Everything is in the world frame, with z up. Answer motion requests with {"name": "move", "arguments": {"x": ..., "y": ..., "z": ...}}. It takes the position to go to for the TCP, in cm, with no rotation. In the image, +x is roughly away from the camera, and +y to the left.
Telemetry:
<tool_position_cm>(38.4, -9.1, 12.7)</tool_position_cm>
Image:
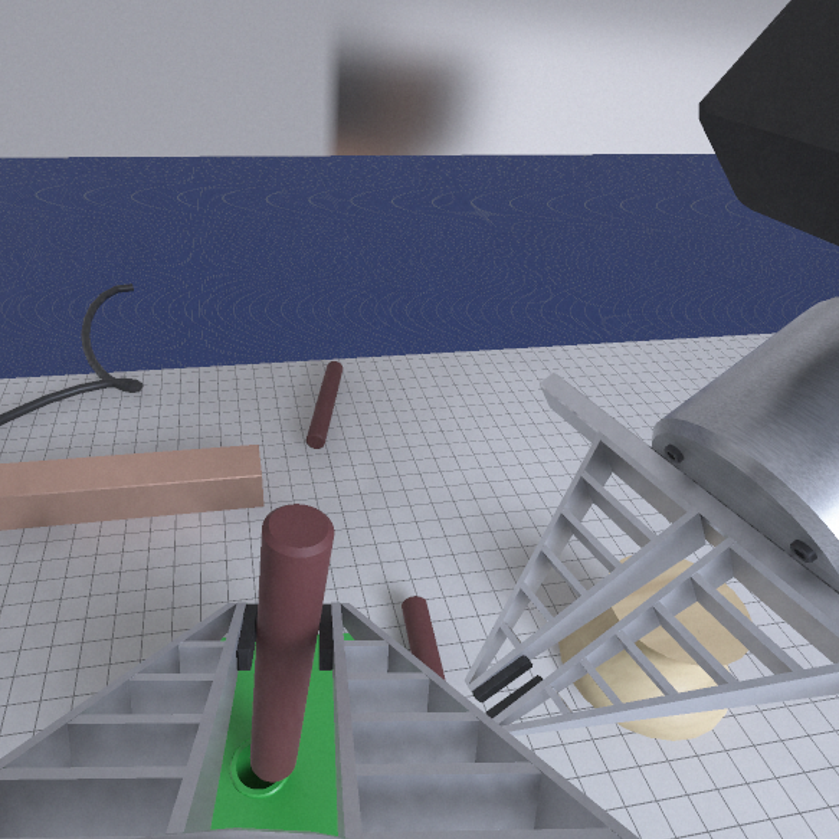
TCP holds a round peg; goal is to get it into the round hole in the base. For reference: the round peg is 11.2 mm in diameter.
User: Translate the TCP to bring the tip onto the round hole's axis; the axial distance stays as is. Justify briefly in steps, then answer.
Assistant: Now at (38.4, -9.1, 12.7)
Move by (0.1, 0.3, 0.0)
x: 38.4 + 0.1 = 38.5
y: -9.1 + 0.3 = -8.8
z: 12.7 + 0.0 = 12.7
=> {"name": "move", "arguments": {"x": 38.5, "y": -8.8, "z": 12.7}}
